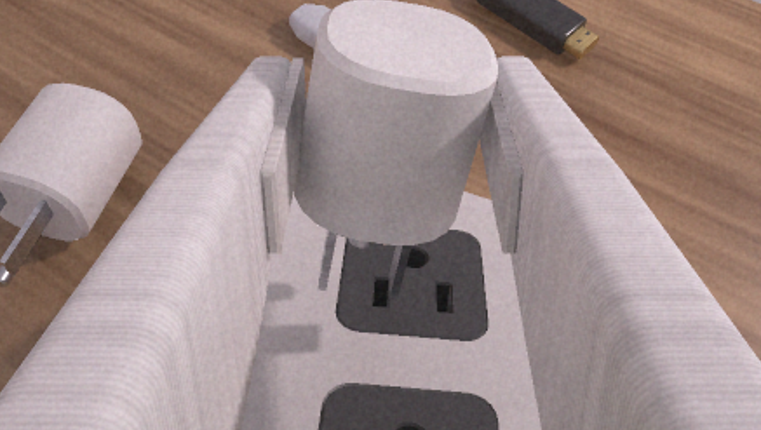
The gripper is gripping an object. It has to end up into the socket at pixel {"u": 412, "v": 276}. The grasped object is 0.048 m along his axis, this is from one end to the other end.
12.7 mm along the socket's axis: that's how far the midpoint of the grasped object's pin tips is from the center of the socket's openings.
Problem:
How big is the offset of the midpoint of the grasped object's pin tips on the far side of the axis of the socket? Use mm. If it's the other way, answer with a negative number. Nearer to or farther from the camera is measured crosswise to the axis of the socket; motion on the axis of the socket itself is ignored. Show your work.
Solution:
Tip at (359, 263), socket at (412, 276)
Gap along the axis ≈ 12.7 mm
Pushed straight in, it lands at (355, 313)
Its miss has a component of 42.9 px toward the camera
Scale that way ≈ 3.62 px/mm
Offset = 42.9 / 3.62 = 11.9 mm
Answer: -11.9
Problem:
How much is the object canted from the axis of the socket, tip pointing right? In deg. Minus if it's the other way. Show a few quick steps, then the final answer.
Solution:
Tip at (359, 263)
30 mm back along its center line: (388, 131)
If it were straight, that would be at (368, 125)
The difference has a component of 20.3 px right
At about 5.96 px/mm, that's 20.3 / 5.96 = 3.4 mm
Its rear end leans asin(3.4 / 30) = 7° that way, so its tip points left
Answer: -7
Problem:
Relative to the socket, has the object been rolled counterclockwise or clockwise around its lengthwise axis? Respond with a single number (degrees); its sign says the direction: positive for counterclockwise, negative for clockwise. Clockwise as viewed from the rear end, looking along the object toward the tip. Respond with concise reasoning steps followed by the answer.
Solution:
Across its tip, its midline runs from (321, 257) to (396, 268)
Matched to the socket, that would run from (321, 256) to (396, 269)
So it's rolled about 2° counterclockwise
Answer: +2
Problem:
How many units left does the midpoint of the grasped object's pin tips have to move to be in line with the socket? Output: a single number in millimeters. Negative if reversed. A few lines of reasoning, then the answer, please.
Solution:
Tip at (359, 263), socket at (412, 276)
Gap along the axis ≈ 12.7 mm
Pushed straight in, it lands at (355, 313)
Its miss has a component of 53.3 px left
Scale that way ≈ 4.98 px/mm
Offset = 53.3 / 4.98 = 10.7 mm
Answer: -10.7
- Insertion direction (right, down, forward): [-0.07, 0.89, 0.45]
